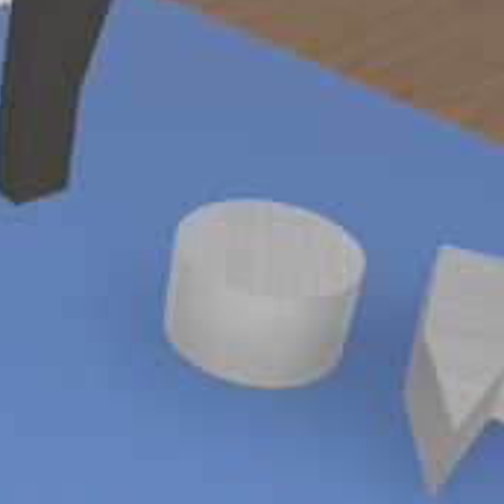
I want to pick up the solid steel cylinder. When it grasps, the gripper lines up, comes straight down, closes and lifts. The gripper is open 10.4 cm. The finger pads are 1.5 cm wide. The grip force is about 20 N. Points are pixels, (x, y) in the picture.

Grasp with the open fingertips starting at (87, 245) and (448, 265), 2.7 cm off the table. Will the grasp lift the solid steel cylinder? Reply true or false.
true
